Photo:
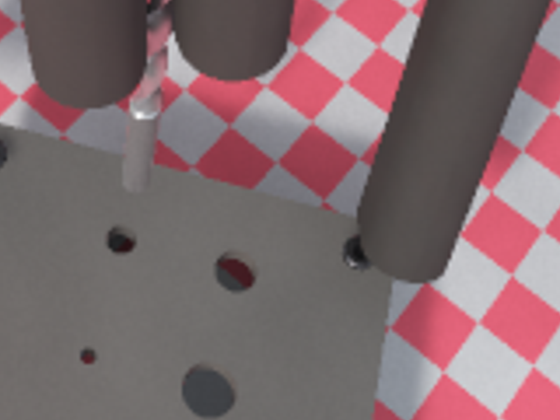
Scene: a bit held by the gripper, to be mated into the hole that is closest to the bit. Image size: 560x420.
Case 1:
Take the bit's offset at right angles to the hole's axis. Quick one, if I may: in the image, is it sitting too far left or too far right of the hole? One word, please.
right
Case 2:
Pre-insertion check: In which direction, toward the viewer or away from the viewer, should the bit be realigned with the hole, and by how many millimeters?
Toward the viewer, 5.3 mm
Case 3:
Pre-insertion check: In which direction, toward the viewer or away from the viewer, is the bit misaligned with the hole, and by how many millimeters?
Away from the viewer, 5.3 mm
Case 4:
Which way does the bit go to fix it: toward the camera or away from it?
Toward the camera, 5.3 mm.
